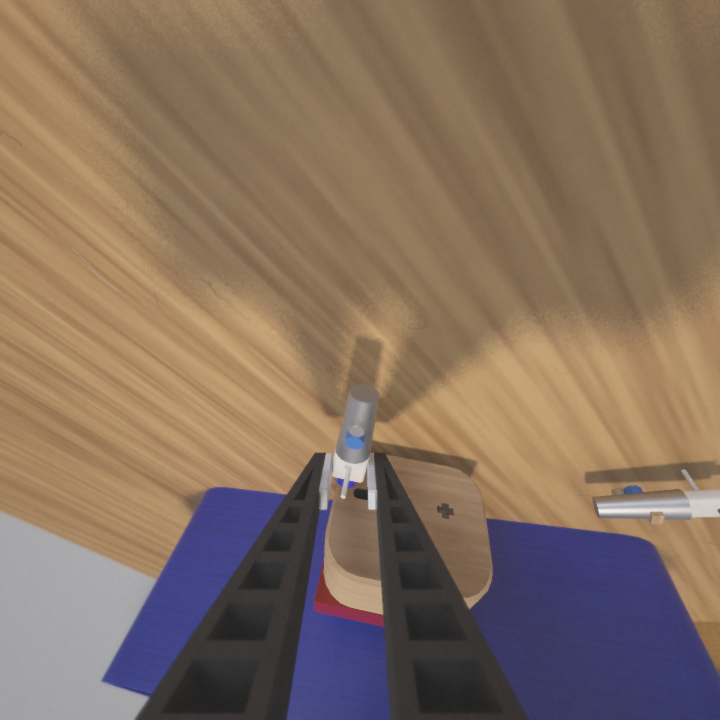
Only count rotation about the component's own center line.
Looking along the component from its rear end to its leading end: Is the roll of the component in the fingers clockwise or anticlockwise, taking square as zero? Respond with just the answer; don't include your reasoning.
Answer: Clockwise
